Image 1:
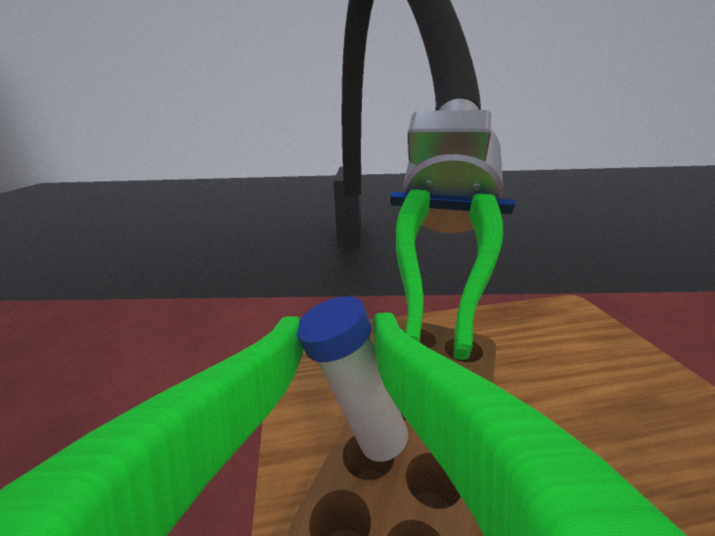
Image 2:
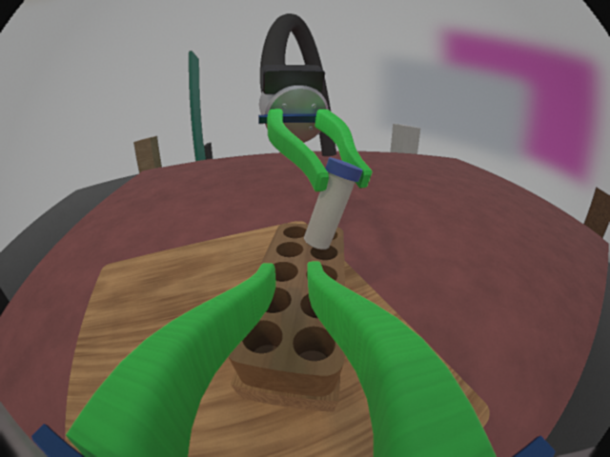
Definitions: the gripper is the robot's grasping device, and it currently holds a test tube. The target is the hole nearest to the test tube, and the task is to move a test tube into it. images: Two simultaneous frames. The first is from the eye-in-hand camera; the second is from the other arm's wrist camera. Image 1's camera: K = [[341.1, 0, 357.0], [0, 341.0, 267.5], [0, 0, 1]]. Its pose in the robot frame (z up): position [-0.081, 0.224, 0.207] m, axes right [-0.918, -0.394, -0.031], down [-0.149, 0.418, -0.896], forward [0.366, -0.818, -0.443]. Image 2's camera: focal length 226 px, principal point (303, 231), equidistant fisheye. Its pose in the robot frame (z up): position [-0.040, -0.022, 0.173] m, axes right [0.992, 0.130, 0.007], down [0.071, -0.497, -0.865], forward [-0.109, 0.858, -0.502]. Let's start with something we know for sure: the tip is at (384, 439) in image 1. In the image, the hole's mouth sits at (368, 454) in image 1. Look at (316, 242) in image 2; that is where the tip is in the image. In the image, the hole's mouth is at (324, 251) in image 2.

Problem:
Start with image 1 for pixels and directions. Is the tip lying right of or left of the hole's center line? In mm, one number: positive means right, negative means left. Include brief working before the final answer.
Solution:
Tip at (384, 439), hole at (368, 454)
Gap along the axis ≈ 10.3 mm
Pushed straight in, it lands at (384, 454)
Its miss has a component of 15.9 px right
Scale that way ≈ 2.25 px/mm
Offset = 15.9 / 2.25 = 7.1 mm
Final answer: 7.1

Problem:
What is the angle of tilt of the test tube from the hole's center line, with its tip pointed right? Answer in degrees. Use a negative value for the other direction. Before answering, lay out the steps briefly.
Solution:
Tip at (384, 439)
50 mm back along its center line: (344, 351)
If it were straight, that would be at (385, 347)
The difference has a component of 40.4 px left
At about 2.71 px/mm, that's 40.4 / 2.71 = 14.9 mm
Its back end leans asin(14.9 / 50) = 17° that way, so its tip points right
Final answer: 17
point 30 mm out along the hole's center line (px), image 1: (367, 406)
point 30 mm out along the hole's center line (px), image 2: (326, 219)
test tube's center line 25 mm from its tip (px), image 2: (327, 214)
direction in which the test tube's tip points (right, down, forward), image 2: [-0.30, 0.86, 0.42]
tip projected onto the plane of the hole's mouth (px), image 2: (316, 253)

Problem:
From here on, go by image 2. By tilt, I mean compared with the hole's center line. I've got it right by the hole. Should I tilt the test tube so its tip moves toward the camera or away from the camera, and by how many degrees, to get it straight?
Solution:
Tip away from the camera, 6°

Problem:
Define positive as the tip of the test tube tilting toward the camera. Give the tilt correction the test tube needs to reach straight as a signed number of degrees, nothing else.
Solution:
-6
